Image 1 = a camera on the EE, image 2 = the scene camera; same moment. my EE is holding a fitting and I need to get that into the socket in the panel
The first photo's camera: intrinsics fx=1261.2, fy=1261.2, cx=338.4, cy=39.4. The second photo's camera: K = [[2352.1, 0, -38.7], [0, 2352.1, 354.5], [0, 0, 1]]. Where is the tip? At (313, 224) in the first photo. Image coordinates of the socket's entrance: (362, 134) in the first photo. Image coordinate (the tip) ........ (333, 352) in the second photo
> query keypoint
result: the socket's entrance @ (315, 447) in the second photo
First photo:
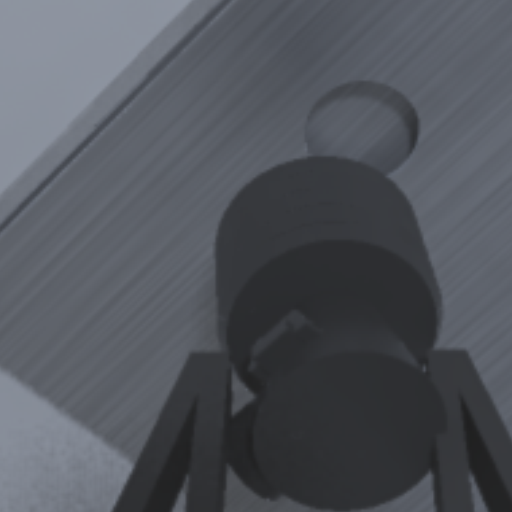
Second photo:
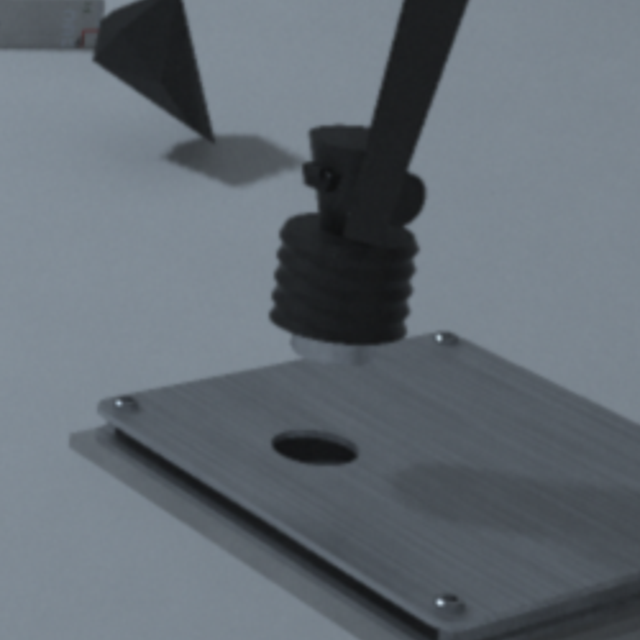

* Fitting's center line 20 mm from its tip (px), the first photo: (328, 308)
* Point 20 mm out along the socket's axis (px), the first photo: (373, 198)
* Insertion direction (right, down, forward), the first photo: [-0.06, -0.37, 0.93]
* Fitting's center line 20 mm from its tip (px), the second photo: (346, 254)
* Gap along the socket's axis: 24 mm
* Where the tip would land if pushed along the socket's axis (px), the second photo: (319, 465)
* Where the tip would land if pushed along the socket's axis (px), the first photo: (307, 144)
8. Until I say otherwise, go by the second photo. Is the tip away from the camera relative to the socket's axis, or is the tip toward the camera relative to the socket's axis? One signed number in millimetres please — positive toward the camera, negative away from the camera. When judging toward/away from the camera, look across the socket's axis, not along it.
8
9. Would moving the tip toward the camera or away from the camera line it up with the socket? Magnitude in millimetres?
Away, 8 mm
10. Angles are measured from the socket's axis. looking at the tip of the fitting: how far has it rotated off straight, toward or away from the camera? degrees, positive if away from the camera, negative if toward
-3°
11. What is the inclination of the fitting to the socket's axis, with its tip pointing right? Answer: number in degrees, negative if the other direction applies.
0
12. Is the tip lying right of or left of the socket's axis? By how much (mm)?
Right, 1 mm
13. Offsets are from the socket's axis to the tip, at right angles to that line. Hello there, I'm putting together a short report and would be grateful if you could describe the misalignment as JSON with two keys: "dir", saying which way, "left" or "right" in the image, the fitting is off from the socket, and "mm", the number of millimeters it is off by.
{"dir": "right", "mm": 1}
